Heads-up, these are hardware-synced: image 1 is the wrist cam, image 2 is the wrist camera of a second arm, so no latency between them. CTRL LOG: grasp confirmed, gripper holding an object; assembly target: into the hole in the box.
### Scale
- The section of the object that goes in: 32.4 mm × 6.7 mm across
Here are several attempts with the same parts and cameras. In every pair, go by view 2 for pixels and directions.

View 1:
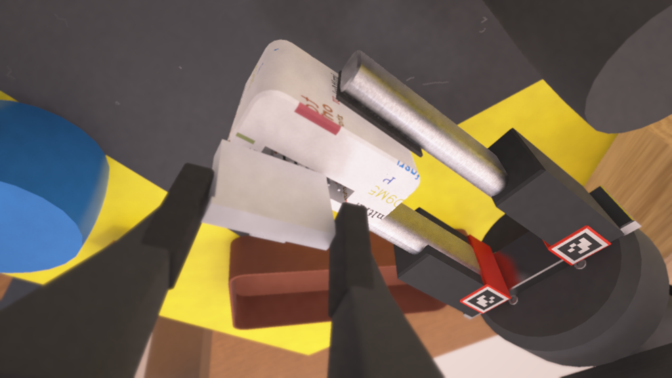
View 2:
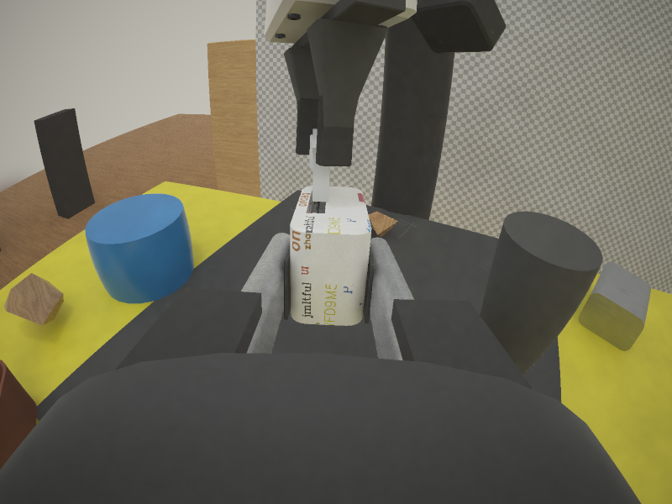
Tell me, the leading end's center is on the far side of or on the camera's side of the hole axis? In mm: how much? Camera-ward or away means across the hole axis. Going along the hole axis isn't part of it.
11.9 mm to the far side

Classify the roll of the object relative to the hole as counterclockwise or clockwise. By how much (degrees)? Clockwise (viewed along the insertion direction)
4° counterclockwise

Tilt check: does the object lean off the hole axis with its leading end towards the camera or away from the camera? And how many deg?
7° away
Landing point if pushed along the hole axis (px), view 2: [319, 193]

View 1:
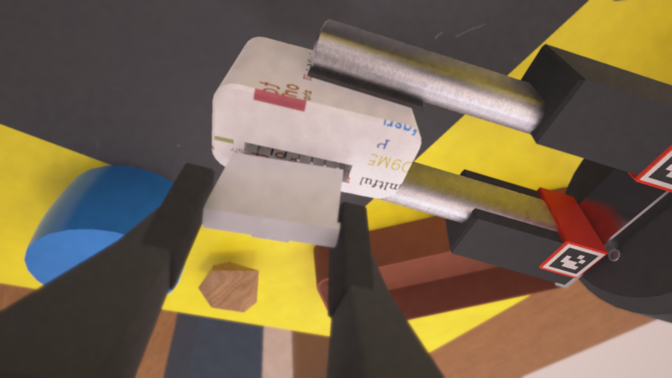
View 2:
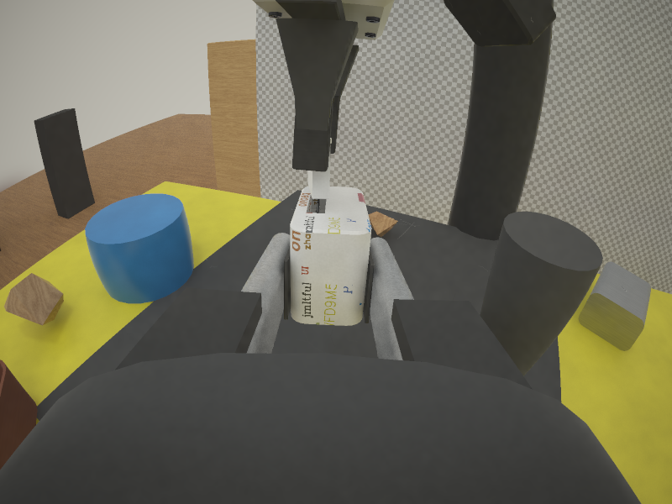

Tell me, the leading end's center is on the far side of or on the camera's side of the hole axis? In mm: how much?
2.5 mm to the far side

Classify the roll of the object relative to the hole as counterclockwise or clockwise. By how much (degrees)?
7° counterclockwise

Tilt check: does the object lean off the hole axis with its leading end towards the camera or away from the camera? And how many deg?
4° towards
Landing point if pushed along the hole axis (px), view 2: [317, 198]

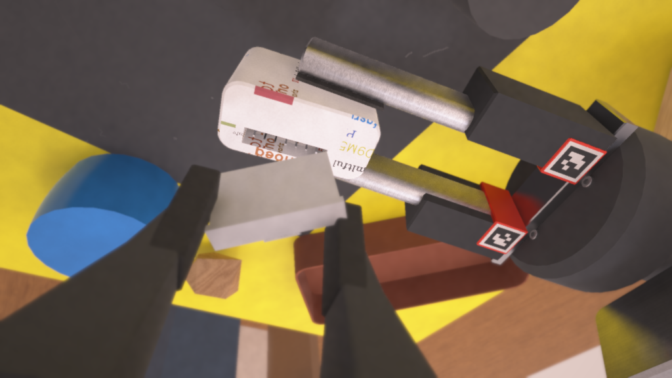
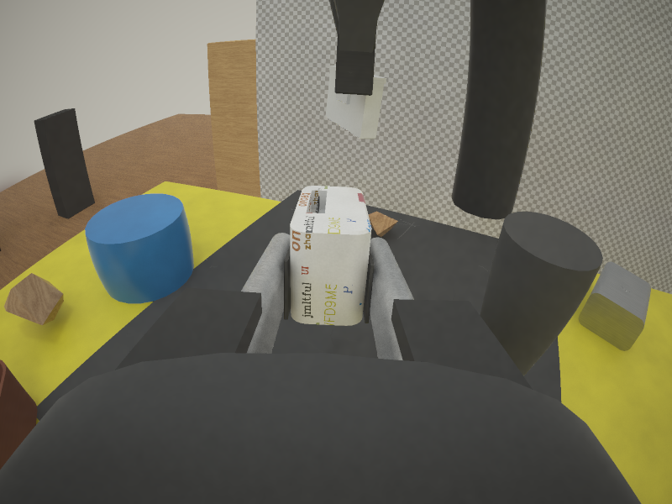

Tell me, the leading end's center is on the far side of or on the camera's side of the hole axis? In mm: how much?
1.7 mm to the far side

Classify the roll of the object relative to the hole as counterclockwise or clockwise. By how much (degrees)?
26° counterclockwise

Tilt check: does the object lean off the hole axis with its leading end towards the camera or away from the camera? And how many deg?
9° away
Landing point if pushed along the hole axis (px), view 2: [344, 200]
